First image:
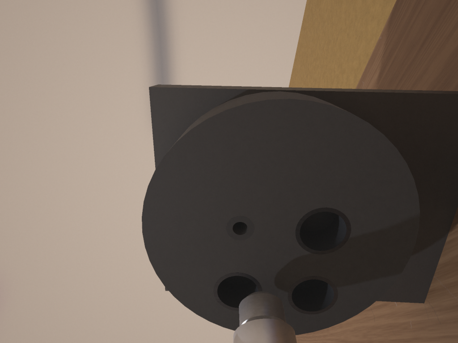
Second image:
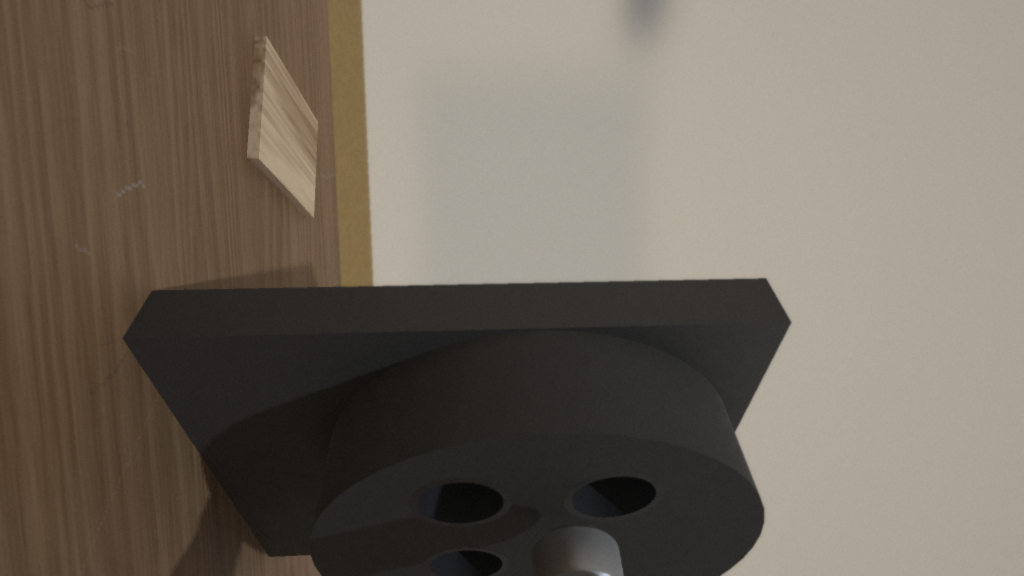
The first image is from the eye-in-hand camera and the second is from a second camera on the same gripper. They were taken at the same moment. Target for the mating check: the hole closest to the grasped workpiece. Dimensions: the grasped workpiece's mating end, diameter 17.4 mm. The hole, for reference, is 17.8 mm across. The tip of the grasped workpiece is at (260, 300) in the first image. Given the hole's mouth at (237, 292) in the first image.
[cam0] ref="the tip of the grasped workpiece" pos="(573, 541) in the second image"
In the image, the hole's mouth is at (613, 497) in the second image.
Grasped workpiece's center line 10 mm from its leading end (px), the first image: (262, 325)
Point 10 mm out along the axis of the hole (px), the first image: (237, 311)
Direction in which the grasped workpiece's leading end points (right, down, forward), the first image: [0.00, -0.53, 0.85]
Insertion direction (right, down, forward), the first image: [0.05, -0.36, 0.93]
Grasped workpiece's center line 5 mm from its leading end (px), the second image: (576, 564)
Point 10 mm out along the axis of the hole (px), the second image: (623, 545)
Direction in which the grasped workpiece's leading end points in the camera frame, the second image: [0.00, -0.53, 0.85]
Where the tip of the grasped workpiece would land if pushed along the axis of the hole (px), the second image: (569, 506)
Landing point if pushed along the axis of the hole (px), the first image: (259, 287)
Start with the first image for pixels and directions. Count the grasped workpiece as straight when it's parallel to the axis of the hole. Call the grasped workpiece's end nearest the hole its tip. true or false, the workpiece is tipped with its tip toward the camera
true
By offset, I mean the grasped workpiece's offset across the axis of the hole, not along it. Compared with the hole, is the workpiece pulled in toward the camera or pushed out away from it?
Pulled in
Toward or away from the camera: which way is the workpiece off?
Toward the camera
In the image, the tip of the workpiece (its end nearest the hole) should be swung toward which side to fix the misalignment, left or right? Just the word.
right
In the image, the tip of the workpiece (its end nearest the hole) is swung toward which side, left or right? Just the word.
left
